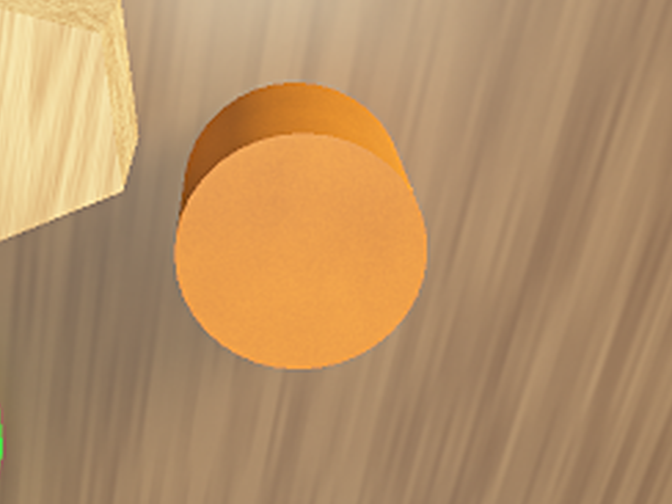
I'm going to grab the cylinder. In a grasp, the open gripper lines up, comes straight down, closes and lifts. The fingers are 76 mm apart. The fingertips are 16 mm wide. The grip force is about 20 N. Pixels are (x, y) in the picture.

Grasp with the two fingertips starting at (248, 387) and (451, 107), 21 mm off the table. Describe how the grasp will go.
It's held firmly, and lifts cleanly.
